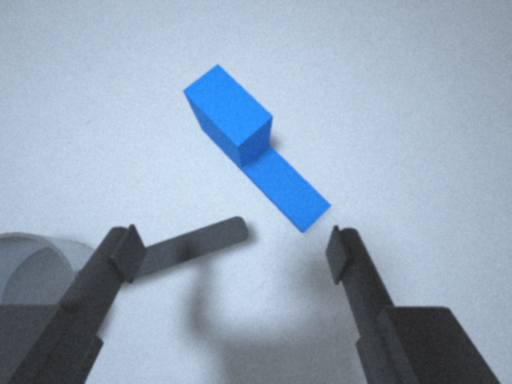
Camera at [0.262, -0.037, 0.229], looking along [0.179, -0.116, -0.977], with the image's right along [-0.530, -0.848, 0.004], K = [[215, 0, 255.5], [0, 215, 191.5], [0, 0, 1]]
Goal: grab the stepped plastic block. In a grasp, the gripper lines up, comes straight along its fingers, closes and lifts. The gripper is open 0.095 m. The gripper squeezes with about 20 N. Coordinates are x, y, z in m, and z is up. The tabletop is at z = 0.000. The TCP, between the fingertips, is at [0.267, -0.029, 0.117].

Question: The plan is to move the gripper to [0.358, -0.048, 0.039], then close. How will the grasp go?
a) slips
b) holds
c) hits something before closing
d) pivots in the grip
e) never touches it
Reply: c

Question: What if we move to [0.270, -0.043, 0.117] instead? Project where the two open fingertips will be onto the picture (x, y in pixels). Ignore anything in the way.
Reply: [165, 218] and [348, 219]

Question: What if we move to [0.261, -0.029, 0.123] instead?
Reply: [140, 249] and [340, 250]
